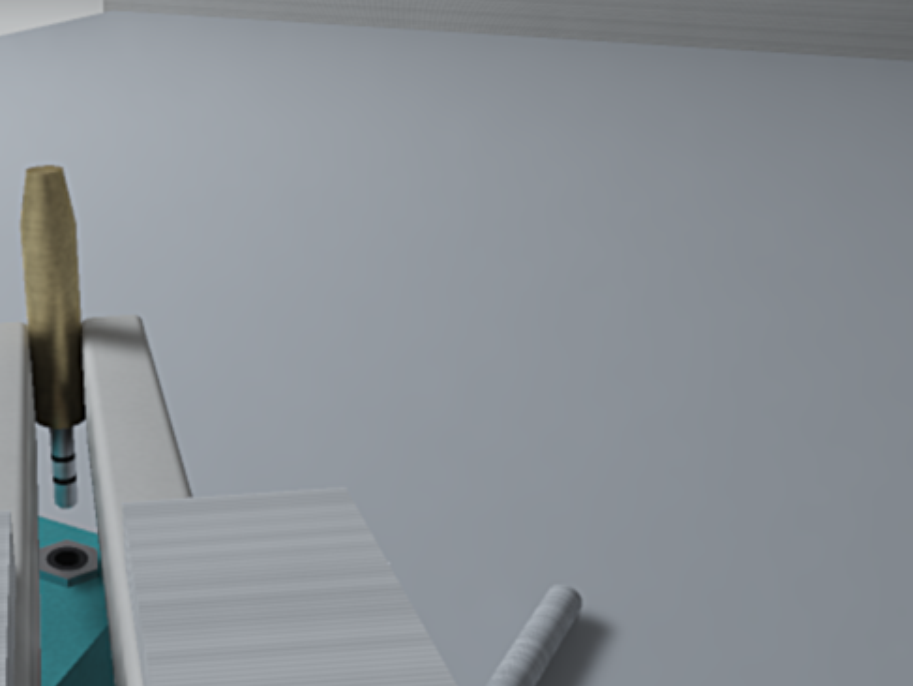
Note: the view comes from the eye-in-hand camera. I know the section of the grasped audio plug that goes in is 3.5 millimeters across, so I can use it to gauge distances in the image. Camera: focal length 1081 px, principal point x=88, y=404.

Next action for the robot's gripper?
Tilt the grasped audio plug's top 3° right and 2° closer to the camera, pivoting on its tip. Shift the grasped audio plug 5.5 mm closer to the camera. Then slide it straight in.
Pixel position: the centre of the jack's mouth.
x=67, y=558
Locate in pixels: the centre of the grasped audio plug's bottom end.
x=66, y=504
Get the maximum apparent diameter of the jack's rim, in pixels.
27
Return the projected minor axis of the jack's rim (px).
16
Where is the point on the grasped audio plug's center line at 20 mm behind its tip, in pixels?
x=58, y=378
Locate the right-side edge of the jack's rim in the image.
x=81, y=558
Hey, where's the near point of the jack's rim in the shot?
x=67, y=566
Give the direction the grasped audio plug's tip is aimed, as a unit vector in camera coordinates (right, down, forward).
[0.05, 0.91, 0.41]
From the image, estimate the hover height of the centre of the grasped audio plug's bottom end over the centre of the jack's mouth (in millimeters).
5.6
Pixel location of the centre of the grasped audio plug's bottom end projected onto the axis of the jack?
x=67, y=525
